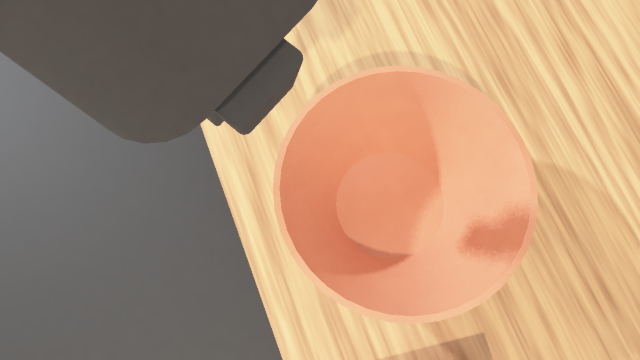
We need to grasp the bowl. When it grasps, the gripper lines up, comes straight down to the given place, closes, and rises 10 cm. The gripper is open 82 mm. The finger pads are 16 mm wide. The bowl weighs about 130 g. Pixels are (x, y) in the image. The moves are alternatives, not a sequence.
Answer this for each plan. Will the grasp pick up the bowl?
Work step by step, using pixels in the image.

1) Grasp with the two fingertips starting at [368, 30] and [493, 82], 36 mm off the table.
Way in: clear.
Between the pads: nothing. They close 11 mm to the side of it.
Answer: No

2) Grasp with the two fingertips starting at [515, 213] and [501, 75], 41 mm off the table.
Way in: a finger hits the bowl at [535, 210].
Answer: No
